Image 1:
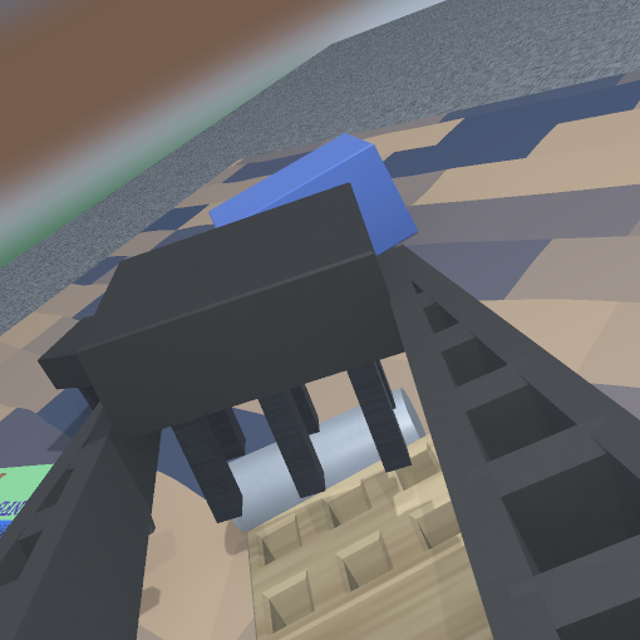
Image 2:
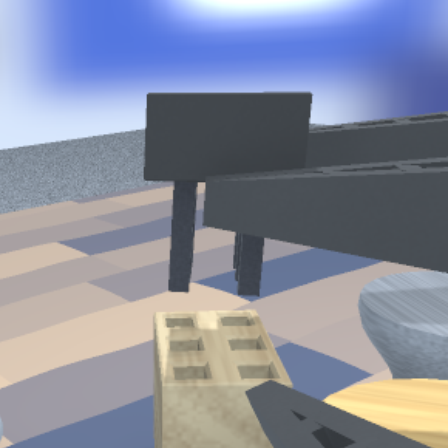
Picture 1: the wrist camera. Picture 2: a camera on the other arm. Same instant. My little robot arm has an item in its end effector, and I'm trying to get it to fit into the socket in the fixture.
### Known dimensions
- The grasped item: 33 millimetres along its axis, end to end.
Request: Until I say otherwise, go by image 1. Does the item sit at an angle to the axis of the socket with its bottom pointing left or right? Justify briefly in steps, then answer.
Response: Bottom at (310, 454)
30 mm back along its center line: (235, 276)
If it were straight, that would be at (209, 284)
The difference has a component of 26.4 px right
At about 7.51 px/mm, that's 26.4 / 7.51 = 3.5 mm
Its top leans asin(3.5 / 30) = 7° that way, so its bottom points left
So: Left
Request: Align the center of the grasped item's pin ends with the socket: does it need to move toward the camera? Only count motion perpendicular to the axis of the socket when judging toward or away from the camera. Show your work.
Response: Image 1: bottom at (310, 454), socket at (354, 530)
Image 2: bottom at (212, 277), socket at (214, 342)
Let g be the gap along the axis, d the offset away from image 1's camera, and s the offset to the right in image 1
s ≈ 0.1 mm
In image 1 it looks 11.2 mm out along the axis: 0.77 g + 0.64 d = 11.2
In image 2 it looks -0.8 mm across the axis (right is positive): -0.95 d - 0.31 s = -0.8
Solving: g = 13.9 mm, d = 0.8 mm
So: Yes
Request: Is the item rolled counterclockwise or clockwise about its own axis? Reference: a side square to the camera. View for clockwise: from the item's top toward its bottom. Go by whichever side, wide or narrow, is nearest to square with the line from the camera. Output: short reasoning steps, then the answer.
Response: Across its bottom, its midline runs from (221, 481) to (401, 426)
Square to the camera, that would run from (221, 496) to (395, 414)
So it's rolled about 12° clockwise
So: Clockwise
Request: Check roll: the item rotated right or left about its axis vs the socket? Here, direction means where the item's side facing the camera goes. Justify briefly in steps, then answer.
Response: Across its bottom, its midline runs from (221, 481) to (401, 426)
Matched to the socket, that would run from (220, 490) to (398, 419)
So it's rolled about 7° left
So: Left
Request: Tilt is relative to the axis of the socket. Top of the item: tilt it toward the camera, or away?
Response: Away
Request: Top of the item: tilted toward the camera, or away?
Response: Toward
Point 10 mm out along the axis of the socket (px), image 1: (323, 478)
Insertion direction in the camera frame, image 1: [0.47, 0.86, 0.21]
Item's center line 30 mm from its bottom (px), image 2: (224, 115)
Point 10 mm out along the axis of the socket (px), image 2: (216, 296)
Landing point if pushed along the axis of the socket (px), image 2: (210, 342)
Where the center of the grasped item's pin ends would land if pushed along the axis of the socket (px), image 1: (352, 526)
